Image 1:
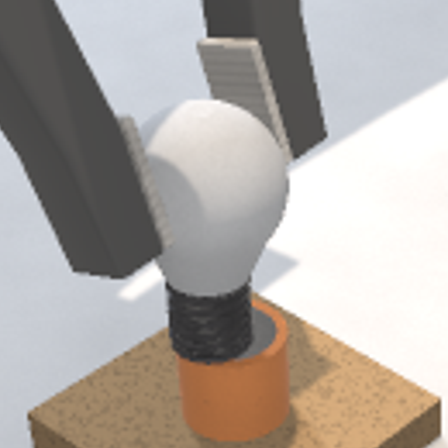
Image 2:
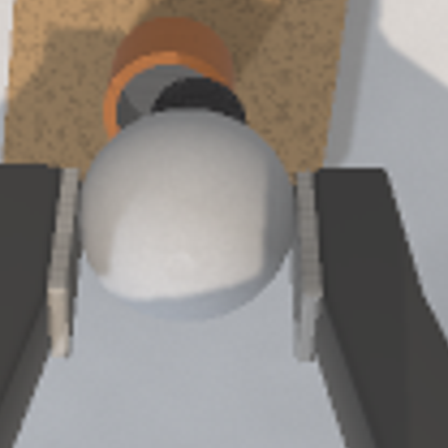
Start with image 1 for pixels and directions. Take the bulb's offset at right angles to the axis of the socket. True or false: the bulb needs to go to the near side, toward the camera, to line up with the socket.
False
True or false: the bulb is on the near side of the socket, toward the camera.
True
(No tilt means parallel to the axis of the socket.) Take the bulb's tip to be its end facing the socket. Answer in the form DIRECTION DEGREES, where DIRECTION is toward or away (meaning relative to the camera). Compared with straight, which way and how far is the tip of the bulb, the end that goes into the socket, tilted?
toward 2
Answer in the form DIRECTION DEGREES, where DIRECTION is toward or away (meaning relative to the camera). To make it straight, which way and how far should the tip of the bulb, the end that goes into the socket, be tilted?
away 2
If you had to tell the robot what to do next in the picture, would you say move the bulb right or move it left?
I'd say move it right.
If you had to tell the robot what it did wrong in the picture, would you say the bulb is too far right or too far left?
I'd say it's too far left.
